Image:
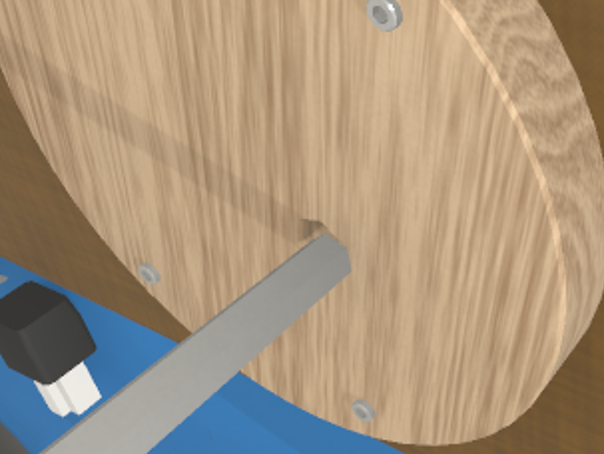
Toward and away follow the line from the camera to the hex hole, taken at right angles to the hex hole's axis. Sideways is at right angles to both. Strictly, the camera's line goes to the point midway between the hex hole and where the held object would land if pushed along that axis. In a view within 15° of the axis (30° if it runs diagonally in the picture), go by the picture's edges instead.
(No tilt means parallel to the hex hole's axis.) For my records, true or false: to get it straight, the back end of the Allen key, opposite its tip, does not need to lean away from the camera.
False
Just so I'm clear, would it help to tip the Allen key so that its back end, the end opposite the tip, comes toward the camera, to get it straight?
No
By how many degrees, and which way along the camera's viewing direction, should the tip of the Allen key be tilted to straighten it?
12° toward the camera
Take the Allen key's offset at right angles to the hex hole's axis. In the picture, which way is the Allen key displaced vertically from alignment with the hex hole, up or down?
Down
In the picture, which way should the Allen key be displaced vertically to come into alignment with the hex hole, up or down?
Up
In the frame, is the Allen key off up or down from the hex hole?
down
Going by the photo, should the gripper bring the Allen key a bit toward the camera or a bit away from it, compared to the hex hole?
A bit away from the camera, 2 mm.
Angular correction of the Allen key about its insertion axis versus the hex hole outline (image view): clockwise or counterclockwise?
clockwise
